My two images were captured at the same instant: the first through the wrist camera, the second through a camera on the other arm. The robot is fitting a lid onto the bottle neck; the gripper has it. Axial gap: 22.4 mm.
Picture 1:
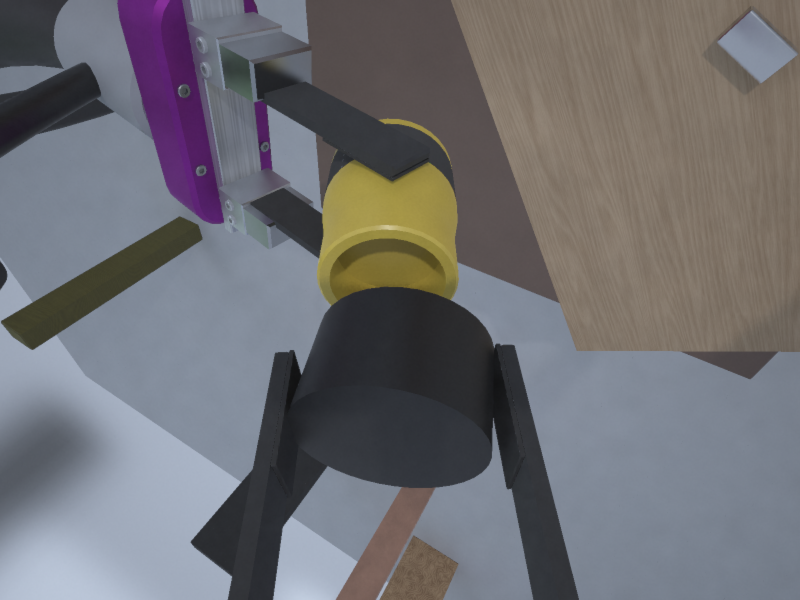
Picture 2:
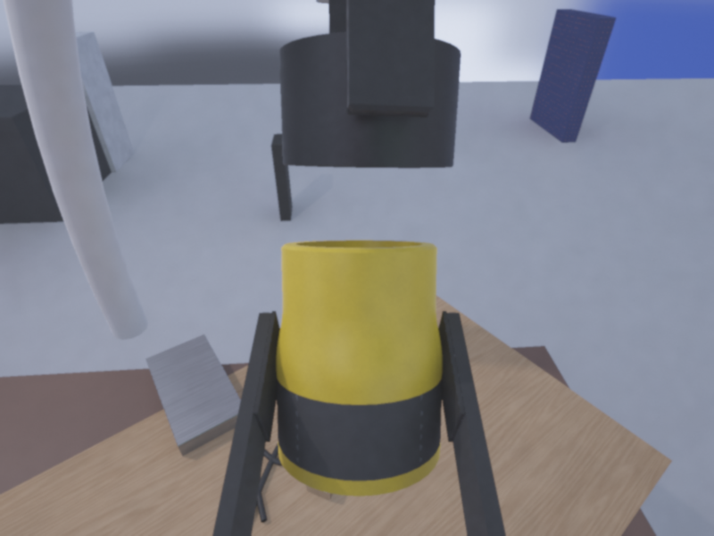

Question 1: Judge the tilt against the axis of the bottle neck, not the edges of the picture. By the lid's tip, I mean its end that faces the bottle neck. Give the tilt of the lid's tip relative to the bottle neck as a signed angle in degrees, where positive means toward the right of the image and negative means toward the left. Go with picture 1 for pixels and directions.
+9°

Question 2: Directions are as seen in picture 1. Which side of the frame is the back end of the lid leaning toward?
Left

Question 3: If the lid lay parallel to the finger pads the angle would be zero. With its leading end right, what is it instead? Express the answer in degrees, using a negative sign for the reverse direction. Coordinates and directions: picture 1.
11

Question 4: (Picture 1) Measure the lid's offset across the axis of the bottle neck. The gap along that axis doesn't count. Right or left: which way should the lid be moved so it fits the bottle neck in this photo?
left

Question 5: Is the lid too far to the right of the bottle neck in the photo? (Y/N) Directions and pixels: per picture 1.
Y

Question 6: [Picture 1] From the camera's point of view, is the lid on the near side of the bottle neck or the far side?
The far side.

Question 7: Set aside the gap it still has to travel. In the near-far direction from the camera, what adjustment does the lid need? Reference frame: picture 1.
Move it nearer the camera.
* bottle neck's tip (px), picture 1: (387,283)
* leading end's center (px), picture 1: (405,348)
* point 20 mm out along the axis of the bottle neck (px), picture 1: (386,334)
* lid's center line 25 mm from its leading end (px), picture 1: (390,430)
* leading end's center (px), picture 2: (367,165)
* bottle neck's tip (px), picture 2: (359,243)
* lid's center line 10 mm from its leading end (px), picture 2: (368,129)
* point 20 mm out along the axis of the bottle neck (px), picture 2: (359,171)
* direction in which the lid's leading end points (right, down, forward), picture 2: [-0.01, 0.96, 0.26]
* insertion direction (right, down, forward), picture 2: [0.00, 0.99, 0.12]
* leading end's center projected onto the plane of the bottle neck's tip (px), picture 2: (367,242)
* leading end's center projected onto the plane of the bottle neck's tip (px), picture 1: (405,291)

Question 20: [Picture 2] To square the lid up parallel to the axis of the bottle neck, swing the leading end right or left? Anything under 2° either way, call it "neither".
neither
